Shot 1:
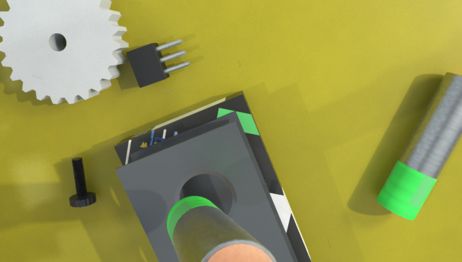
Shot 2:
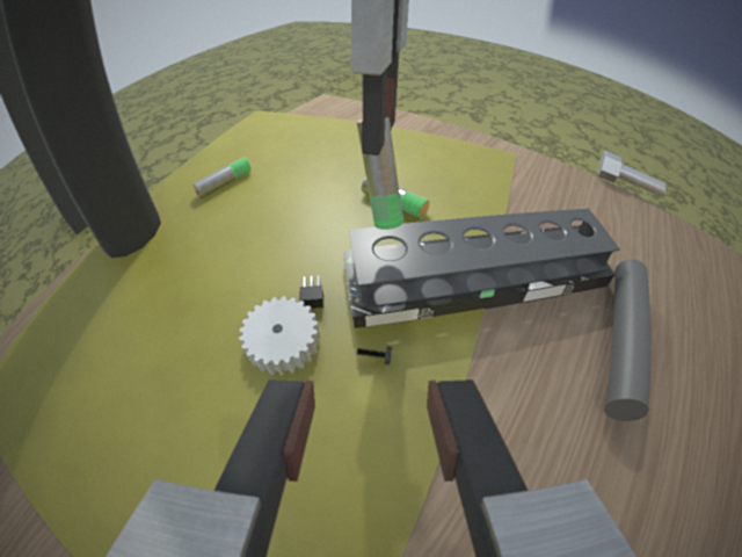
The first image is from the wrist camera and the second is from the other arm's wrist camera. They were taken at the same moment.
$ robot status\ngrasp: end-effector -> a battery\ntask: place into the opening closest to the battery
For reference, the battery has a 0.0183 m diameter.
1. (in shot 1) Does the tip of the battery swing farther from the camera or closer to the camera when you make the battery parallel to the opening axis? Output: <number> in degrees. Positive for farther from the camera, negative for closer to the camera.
-15

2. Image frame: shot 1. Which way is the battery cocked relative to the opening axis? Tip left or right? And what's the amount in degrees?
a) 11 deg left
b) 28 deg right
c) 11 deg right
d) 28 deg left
a
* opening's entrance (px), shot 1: (205, 200)
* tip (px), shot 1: (193, 222)
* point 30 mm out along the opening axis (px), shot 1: (198, 232)
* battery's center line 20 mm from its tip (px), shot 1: (203, 235)
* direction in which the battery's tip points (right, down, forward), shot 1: [-0.22, 0.01, 0.98]
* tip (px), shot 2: (389, 223)
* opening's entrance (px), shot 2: (389, 247)
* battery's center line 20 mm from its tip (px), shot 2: (384, 193)
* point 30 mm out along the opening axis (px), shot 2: (390, 212)
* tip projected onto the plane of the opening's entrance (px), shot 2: (388, 250)
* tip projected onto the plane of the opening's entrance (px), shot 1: (199, 199)
